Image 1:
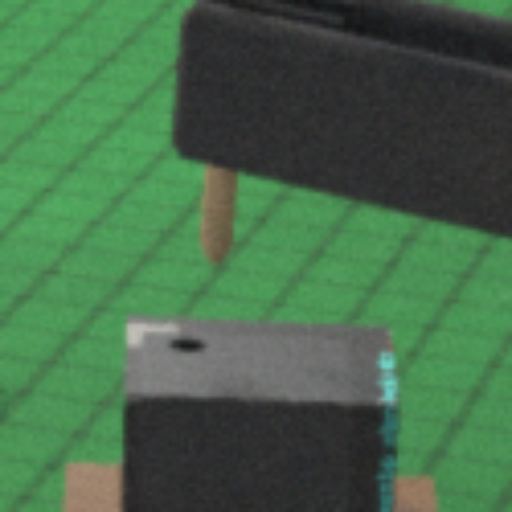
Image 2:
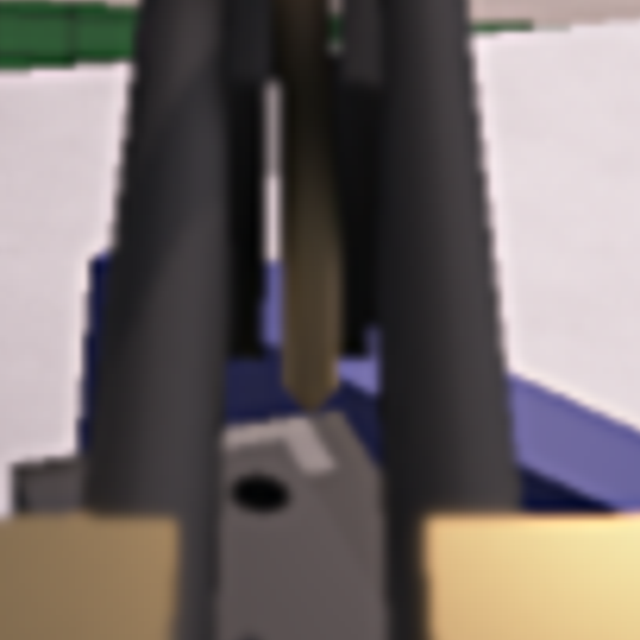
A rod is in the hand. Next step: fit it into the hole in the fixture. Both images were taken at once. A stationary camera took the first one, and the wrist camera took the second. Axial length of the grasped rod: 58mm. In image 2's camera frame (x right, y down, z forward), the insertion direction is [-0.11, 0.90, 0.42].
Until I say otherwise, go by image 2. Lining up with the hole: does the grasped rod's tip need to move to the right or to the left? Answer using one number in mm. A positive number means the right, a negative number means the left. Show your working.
Tip at (311, 403), hole at (260, 493)
Gap along the axis ≈ 10.7 mm
Pushed straight in, it lands at (294, 516)
Its miss has a component of 37.5 px to the right
Scale that way ≈ 13.58 px/mm
Offset = 37.5 / 13.58 = 2.8 mm
So: -2.8
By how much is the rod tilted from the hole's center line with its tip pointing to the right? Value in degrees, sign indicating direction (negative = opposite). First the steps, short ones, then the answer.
Tip at (311, 403)
30 mm back along its center line: (302, 51)
If it were straight, that would be at (364, 33)
The difference has a component of 58.9 px to the left
At about 15.77 px/mm, that's 58.9 / 15.77 = 3.7 mm
Its top leans asin(3.7 / 30) = 7° that way, so its tip points to the right
So: +7
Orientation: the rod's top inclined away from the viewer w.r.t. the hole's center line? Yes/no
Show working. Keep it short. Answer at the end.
If it were straight, the rod would be seen about 52° from end-on
It's seen about 47° from end-on
Its top leans 52 - 47 = 5° toward the viewer, so its tip points away from the viewer
So: No
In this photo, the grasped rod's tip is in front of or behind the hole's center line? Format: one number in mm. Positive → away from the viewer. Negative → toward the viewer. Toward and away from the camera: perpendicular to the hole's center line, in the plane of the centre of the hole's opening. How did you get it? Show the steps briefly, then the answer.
Image 2: tip at (311, 403), hole at (260, 493)
Image 1: tip at (214, 261), hole at (187, 345)
Let g be the gap along the axis, d the offset away from image 2's camera, and s the offset to the right in image 2
s ≈ 2.8 mm
In image 2 it looks 6.8 mm out along the axis: 0.76 g + 0.65 d - 0.01 s = 6.8
In image 1 it looks 2.9 mm across the axis (right is positive): -0.9 d + 0.43 s = 2.9
Solving: g = 10.6 mm, d = -1.9 mm
So: -1.9
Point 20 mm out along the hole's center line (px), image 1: (194, 193)
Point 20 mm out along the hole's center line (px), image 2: (289, 275)
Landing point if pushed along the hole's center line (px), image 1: (211, 341)
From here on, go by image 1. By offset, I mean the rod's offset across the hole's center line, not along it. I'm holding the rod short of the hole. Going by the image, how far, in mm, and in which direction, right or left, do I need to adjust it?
2.9 mm, left
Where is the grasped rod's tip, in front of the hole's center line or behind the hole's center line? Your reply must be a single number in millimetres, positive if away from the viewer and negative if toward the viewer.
+1.7
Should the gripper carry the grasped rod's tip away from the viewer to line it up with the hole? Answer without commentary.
No
